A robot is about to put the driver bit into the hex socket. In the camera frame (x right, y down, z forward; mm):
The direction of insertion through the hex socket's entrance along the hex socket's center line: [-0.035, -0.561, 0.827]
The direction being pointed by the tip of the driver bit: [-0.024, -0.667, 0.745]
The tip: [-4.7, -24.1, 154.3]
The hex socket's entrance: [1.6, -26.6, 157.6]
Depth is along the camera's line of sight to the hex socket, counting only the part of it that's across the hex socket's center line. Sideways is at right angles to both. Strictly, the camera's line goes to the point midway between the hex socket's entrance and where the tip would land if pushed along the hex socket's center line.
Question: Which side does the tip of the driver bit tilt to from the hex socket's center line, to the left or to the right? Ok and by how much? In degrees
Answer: Right, 1°
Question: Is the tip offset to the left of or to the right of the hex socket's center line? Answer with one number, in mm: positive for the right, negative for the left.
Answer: -6.4
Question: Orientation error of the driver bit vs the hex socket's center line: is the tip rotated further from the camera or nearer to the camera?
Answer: Nearer
